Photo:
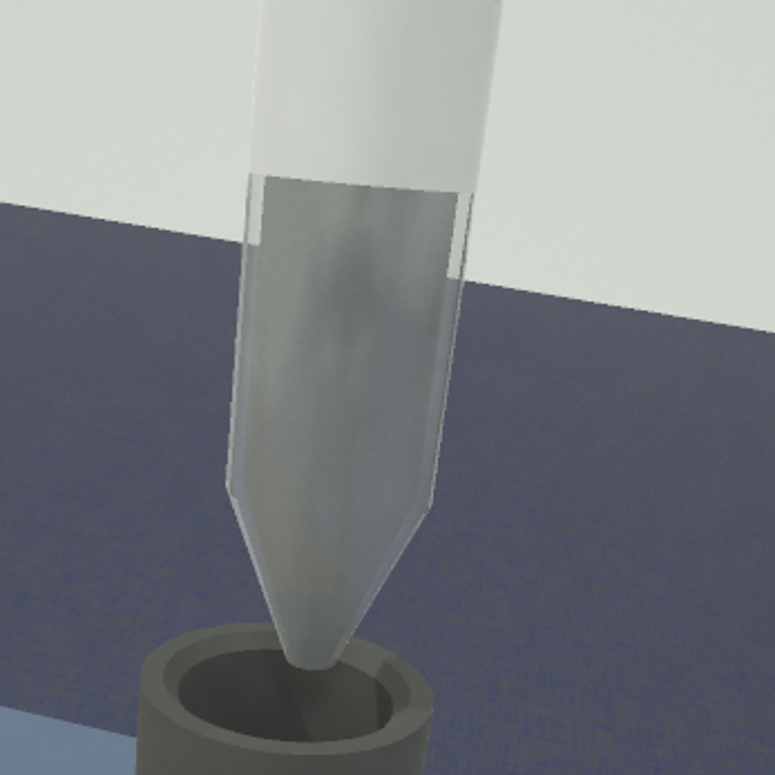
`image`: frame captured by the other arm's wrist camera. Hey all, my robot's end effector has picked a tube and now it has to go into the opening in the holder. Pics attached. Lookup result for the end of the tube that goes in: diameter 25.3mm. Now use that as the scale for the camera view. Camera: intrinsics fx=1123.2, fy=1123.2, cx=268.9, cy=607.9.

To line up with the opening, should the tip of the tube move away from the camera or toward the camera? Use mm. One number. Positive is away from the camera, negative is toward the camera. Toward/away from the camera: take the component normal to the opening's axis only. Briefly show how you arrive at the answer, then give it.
Tip at (310, 659), opening at (287, 681)
Gap along the axis ≈ 3.3 mm
Pushed straight in, it lands at (308, 682)
Its miss has a component of 1.1 px away from the camera
Scale that way ≈ 3.32 px/mm
Offset = 1.1 / 3.32 = 0.3 mm
Final answer: -0.3
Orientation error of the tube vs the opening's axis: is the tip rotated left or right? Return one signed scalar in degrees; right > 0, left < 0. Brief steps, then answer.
Tip at (310, 659)
50 mm back along its center line: (353, 260)
If it were straight, that would be at (353, 260)
The difference has a component of 0.0 px right
At about 8.82 px/mm, that's 0.0 / 8.82 = 0.0 mm
Its rear end leans asin(0.0 / 50) = 0° that way
Final answer: 0
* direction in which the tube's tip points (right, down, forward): [-0.08, 0.92, 0.38]
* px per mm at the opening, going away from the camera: 3.3
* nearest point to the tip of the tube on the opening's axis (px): (289, 658)
